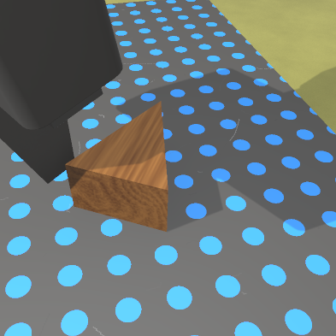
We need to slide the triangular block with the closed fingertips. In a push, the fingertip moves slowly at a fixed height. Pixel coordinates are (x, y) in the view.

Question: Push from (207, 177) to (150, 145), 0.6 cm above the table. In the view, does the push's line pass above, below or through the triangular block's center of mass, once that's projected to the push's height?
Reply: Above it

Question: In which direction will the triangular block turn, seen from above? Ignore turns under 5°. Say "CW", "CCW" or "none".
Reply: CCW
